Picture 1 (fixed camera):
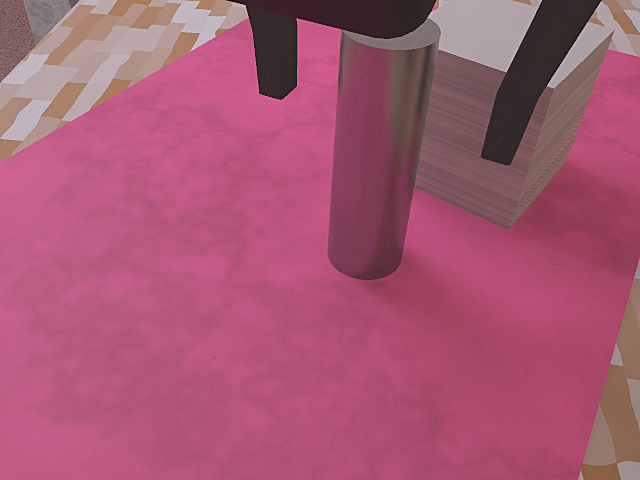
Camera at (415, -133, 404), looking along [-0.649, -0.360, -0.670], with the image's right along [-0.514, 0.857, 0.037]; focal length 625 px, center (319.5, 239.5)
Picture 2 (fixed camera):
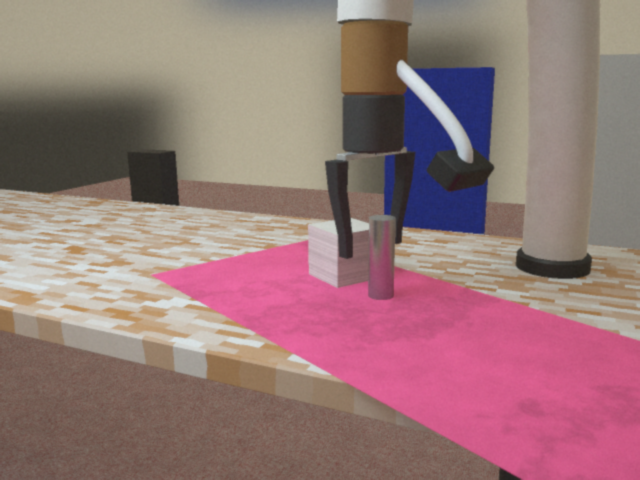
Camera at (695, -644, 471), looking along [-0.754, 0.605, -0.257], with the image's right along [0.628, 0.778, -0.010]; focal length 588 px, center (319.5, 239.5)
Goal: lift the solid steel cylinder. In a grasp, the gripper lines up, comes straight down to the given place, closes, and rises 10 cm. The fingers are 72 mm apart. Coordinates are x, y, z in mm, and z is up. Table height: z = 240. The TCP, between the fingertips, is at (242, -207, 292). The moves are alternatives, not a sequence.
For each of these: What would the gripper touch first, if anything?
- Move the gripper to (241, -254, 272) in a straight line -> The solid steel cylinder
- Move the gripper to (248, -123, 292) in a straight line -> The solid steel cylinder
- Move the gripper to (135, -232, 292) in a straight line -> The plastic cube
